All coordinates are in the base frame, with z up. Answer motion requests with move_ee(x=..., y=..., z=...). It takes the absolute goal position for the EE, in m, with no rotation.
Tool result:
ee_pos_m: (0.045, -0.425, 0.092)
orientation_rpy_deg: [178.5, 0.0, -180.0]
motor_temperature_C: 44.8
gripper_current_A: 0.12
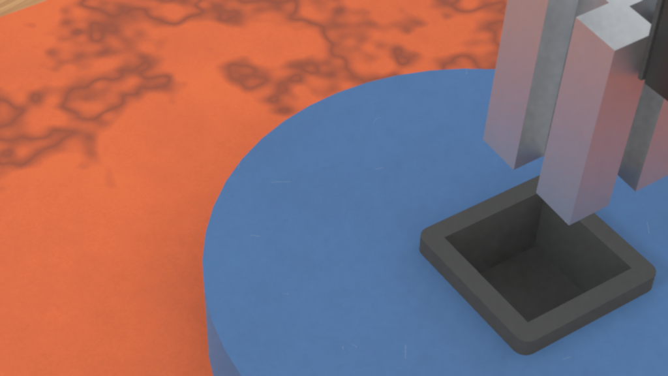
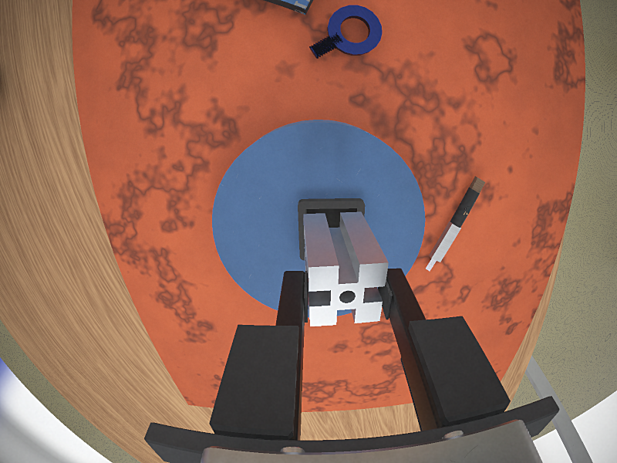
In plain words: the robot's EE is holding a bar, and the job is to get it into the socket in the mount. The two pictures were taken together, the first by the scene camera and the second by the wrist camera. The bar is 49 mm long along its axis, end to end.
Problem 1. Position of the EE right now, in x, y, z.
(0.045, -0.425, 0.092)
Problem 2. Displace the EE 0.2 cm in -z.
move_ee(x=0.045, y=-0.425, z=0.090)
